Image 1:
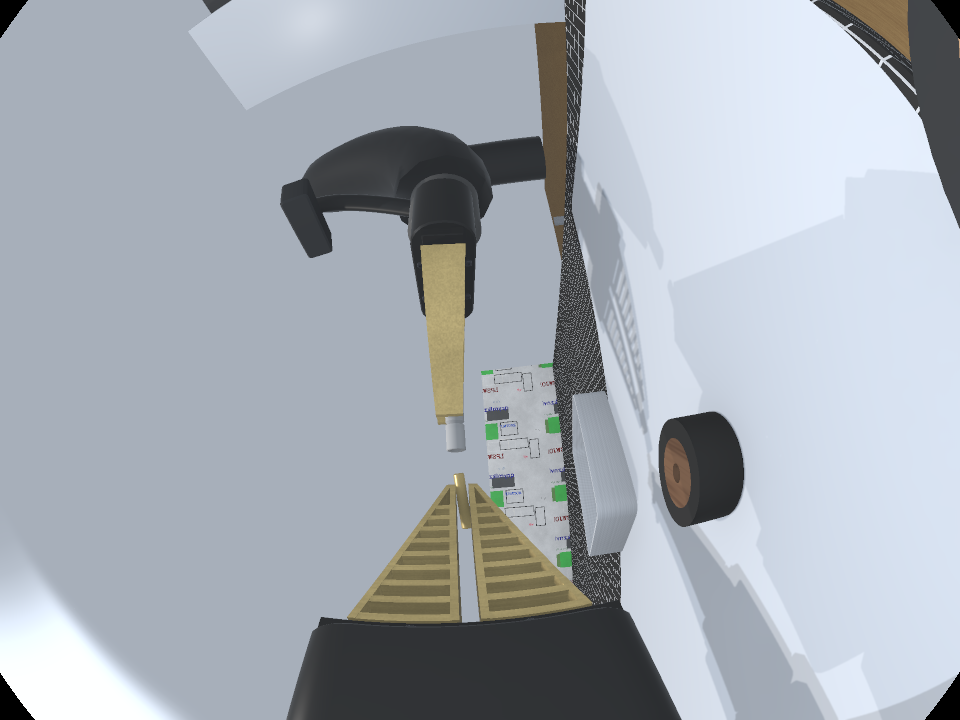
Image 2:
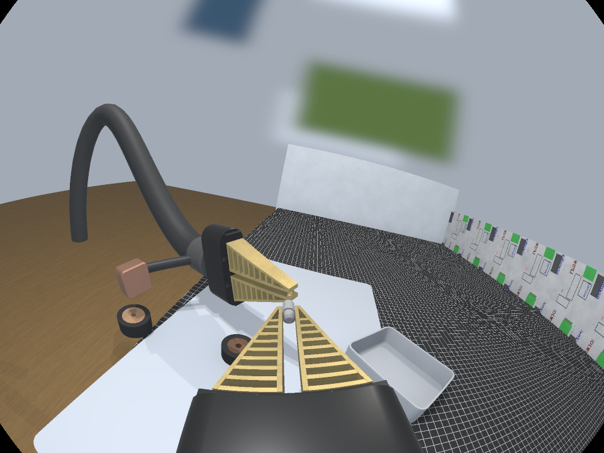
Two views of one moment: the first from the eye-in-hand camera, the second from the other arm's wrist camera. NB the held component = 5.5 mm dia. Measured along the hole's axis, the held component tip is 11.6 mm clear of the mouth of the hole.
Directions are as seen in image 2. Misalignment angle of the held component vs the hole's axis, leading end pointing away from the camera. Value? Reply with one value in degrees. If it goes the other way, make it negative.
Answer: -5
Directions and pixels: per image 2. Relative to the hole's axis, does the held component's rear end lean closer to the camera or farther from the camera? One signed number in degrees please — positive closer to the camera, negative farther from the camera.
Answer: -5
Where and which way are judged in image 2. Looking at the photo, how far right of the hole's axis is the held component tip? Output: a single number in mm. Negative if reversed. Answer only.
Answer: 1.2
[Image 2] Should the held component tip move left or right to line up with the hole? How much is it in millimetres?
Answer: 1.2 mm left
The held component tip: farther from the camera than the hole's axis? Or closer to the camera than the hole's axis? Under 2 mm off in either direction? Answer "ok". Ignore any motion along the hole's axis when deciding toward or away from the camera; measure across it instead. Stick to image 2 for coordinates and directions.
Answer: ok
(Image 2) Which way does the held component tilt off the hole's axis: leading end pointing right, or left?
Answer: Left
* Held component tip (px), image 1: (458, 473)
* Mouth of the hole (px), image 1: (456, 450)
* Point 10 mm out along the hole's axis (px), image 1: (457, 469)
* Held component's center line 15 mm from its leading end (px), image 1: (463, 502)
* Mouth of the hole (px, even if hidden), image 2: (288, 304)
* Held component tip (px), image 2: (289, 297)
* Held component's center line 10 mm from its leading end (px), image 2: (290, 293)
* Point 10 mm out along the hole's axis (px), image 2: (288, 298)
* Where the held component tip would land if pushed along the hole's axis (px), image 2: (289, 304)
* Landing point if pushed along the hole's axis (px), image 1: (457, 451)
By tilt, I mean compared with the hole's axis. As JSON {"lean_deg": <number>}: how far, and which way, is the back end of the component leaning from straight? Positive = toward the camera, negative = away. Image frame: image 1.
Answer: {"lean_deg": -7}
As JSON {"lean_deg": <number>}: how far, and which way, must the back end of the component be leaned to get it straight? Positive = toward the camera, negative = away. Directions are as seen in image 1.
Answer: {"lean_deg": 7}
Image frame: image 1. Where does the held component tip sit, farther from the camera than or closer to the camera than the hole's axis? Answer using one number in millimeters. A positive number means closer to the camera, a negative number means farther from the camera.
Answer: -1.2
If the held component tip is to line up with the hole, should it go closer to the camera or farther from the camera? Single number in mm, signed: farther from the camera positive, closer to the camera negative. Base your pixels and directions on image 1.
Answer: -1.2
